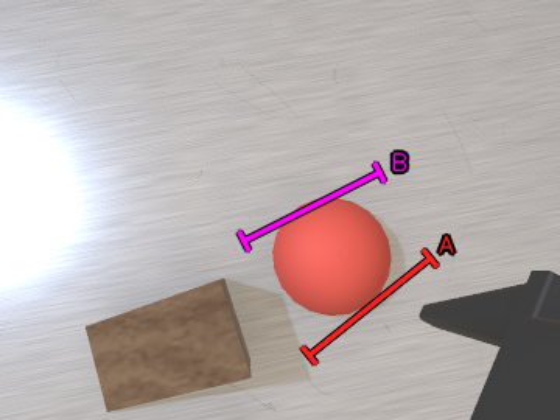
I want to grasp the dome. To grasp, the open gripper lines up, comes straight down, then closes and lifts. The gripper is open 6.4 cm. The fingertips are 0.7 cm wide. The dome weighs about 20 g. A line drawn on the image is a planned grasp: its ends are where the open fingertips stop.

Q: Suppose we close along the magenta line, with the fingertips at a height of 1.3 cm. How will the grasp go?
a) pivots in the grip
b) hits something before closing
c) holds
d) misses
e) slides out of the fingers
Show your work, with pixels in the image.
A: Open fingertips: (243, 241) and (379, 172)
Way in: clear.
The fingers overlap it by 0.4 cm from their tips.
They meet a corner or a slope.
That's too steep for friction to hold.
Answer: e
